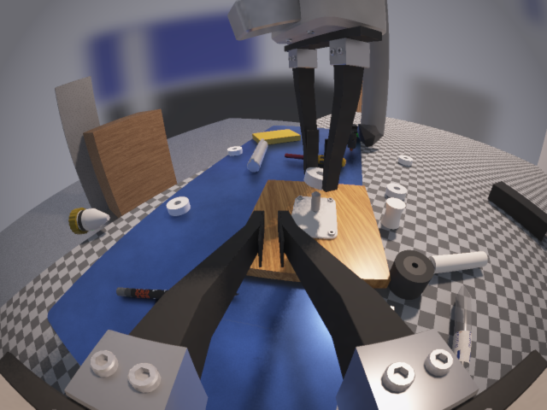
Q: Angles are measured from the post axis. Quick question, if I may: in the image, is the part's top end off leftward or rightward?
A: It is off 11° rightward.
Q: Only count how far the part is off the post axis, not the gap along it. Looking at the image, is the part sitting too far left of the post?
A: No
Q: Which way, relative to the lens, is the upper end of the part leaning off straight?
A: Away from the lens
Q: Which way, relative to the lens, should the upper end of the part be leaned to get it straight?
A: Toward the lens
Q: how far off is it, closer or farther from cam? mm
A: closer, 3 mm
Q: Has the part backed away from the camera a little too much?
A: No
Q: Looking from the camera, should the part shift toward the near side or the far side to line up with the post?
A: Far side
